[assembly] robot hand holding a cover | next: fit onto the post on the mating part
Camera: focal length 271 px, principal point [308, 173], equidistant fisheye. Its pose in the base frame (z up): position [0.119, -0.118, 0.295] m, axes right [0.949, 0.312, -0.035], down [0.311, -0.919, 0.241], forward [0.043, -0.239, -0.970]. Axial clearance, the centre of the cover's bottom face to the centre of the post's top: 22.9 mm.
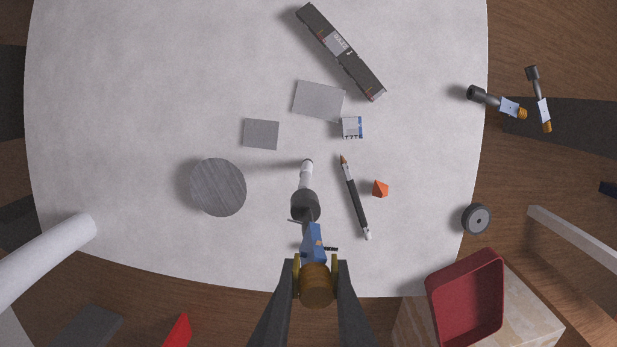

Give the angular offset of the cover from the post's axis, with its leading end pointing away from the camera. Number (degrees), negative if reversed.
-4
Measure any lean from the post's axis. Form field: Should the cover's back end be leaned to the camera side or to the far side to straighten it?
The back end should be leaned 4° to the camera side.
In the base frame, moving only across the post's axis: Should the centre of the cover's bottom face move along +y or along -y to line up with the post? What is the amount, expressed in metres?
0.001 m -y
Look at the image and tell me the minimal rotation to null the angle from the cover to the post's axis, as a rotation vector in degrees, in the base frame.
[-3, -7, 0]
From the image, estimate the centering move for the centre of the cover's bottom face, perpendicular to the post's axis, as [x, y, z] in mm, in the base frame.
[-2.2, -0.8, 0.0]
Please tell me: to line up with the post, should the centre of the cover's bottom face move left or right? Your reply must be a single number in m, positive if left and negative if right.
0.002
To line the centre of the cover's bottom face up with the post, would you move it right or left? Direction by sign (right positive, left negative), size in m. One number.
-0.002
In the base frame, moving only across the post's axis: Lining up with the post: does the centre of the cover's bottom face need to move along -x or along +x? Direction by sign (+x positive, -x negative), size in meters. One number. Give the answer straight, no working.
-0.002
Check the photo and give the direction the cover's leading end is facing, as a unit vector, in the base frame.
[-0.12, 0.05, -0.99]
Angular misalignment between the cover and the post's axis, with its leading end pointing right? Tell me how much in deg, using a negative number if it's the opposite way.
-7
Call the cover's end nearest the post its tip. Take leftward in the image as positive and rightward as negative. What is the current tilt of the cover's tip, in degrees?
7°
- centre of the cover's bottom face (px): [304, 201]
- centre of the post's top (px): [302, 190]
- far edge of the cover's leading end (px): [302, 213]
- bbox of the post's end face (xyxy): [297, 185, 308, 195]
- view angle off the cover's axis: 25 degrees
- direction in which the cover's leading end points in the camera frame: [-0.07, -0.32, 0.94]
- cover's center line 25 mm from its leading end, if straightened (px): [302, 215]
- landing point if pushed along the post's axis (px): [305, 190]
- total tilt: 8 degrees
